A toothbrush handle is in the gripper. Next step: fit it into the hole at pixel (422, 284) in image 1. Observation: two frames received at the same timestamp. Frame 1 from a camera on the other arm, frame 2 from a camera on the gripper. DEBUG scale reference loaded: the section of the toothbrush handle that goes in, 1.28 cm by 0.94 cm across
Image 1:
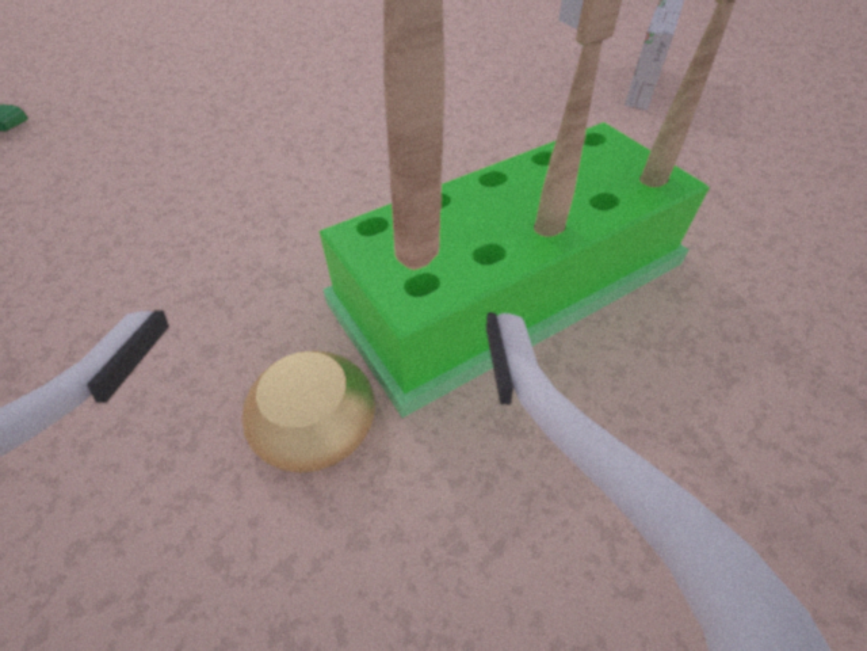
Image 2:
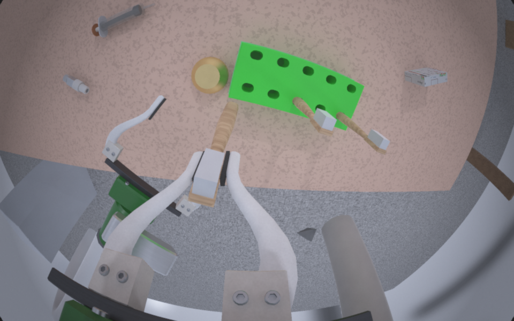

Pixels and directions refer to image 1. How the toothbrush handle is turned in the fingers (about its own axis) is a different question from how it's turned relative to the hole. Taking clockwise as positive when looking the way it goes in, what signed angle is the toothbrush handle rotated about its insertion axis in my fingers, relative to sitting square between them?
18°

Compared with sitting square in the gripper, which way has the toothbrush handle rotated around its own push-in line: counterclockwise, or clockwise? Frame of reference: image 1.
It has rotated clockwise, by 18 degrees.

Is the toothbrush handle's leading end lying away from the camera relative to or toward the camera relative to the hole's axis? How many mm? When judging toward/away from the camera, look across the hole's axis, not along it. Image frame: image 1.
Toward, 19.2 mm

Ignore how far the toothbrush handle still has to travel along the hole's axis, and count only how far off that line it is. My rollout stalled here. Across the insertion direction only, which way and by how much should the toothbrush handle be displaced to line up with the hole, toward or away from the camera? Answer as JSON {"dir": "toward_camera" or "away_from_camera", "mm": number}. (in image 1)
{"dir": "away_from_camera", "mm": 19.2}

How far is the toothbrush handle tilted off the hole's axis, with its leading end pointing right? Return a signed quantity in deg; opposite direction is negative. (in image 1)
-1

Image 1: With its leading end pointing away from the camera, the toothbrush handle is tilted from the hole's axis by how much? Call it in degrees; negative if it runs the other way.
2

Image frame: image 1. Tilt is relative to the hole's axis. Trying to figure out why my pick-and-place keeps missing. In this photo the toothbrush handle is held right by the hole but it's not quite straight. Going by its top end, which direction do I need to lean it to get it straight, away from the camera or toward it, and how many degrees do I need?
Away from the camera, 2°

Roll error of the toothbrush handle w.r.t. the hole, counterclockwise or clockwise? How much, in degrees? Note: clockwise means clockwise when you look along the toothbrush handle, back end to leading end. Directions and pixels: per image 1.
Clockwise, 4°
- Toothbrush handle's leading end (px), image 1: [417, 261]
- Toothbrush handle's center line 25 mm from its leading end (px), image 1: [416, 188]
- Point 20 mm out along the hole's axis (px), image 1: [420, 242]
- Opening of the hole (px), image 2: [247, 87]
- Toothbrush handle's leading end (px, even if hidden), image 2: [232, 105]
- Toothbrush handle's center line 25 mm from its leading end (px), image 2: [229, 113]
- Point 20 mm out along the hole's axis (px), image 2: [247, 90]
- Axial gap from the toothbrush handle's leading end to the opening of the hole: 29.6 mm
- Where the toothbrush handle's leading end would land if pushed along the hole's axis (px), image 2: [235, 99]
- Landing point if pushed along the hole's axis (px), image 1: [419, 326]

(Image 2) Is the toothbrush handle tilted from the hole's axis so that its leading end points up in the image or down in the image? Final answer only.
Up

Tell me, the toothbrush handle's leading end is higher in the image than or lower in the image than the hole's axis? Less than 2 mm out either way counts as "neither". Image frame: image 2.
Lower

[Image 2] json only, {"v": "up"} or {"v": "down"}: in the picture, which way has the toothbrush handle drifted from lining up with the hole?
{"v": "down"}
